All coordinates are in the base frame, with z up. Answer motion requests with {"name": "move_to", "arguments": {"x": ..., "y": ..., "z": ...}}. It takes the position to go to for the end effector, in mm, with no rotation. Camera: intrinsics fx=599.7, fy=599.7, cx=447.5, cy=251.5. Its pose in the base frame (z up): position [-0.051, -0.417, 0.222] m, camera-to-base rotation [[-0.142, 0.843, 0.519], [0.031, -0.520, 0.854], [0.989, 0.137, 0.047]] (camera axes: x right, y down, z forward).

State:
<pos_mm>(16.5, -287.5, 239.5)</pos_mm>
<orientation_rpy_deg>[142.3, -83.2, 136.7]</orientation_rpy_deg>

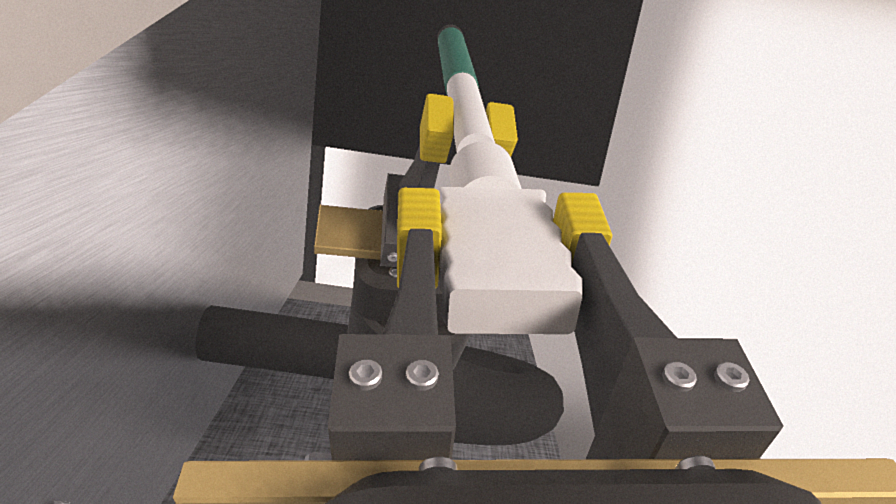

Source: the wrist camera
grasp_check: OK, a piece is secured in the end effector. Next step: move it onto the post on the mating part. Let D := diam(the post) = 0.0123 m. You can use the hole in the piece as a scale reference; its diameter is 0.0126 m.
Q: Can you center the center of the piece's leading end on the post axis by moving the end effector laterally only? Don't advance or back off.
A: {"name": "move_to", "arguments": {"x": 16.5, "y": -287.5, "z": 239.5}}
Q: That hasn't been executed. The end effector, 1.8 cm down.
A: {"name": "move_to", "arguments": {"x": 16.5, "y": -287.5, "z": 221.5}}
